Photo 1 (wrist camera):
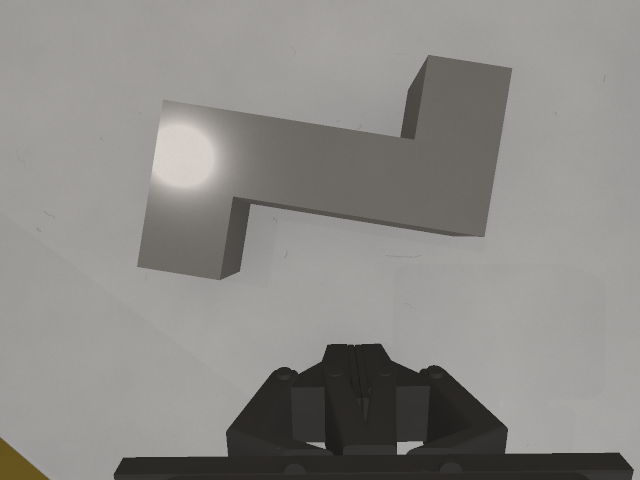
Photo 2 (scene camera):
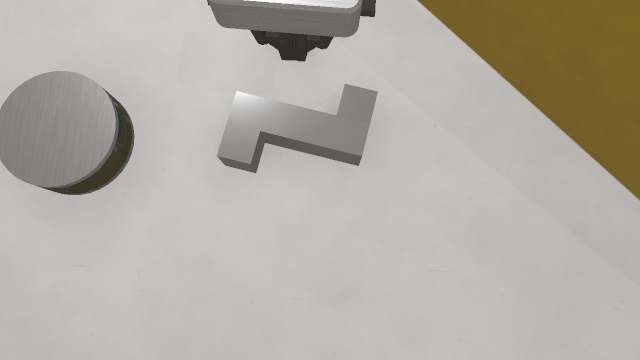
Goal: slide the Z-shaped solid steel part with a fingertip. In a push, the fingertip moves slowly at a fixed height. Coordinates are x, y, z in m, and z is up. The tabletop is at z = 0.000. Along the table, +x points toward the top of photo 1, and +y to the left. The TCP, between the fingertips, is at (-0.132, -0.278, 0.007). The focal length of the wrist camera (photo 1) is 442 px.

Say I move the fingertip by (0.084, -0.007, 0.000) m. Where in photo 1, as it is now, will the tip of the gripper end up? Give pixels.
(373, 126)

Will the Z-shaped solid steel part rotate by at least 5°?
Yes
